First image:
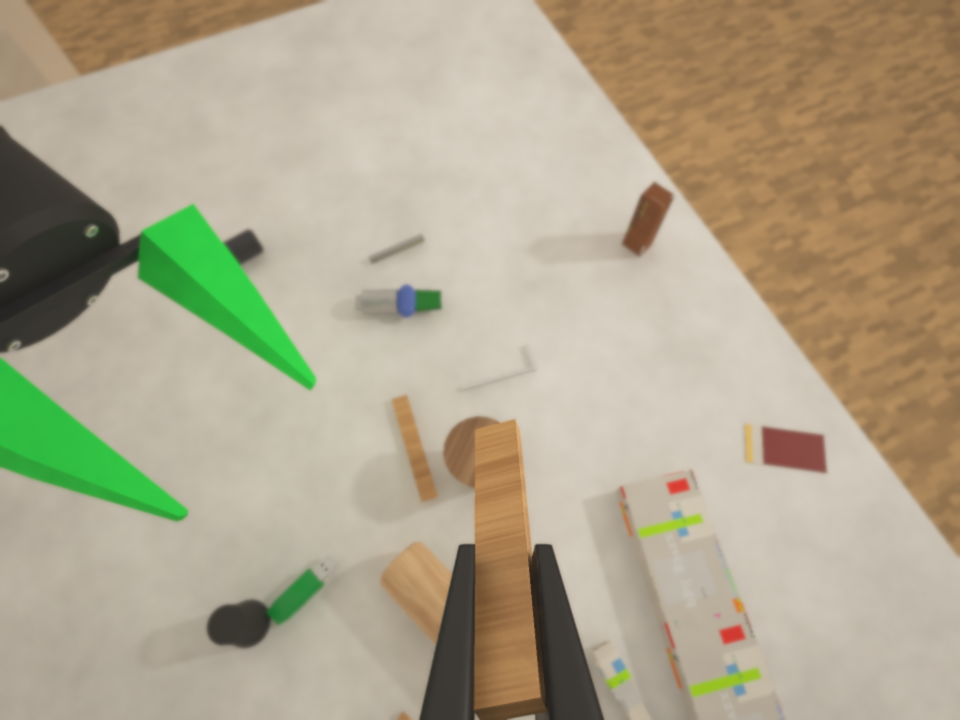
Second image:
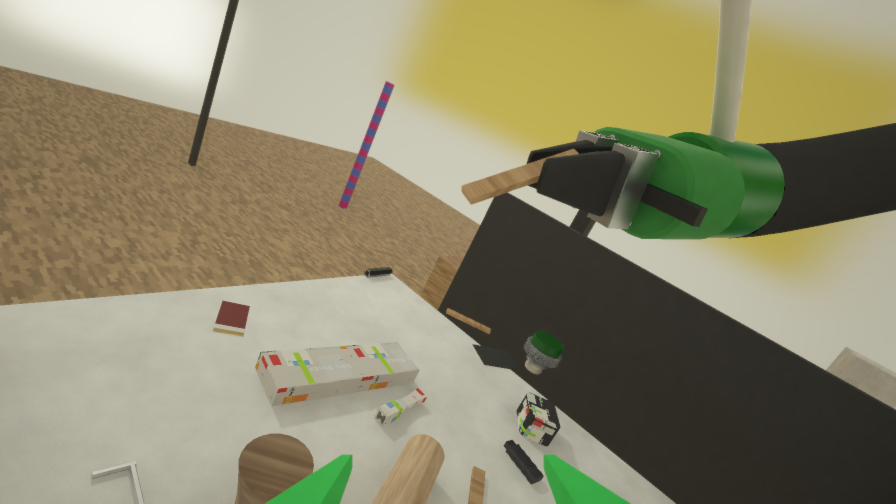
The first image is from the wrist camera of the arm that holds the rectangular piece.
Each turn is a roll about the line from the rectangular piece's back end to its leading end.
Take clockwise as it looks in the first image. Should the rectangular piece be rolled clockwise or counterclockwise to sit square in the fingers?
clockwise
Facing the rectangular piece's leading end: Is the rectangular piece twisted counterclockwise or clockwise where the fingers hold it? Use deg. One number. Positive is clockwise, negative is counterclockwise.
19
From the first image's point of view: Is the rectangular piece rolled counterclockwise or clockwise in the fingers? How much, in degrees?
counterclockwise, 19°
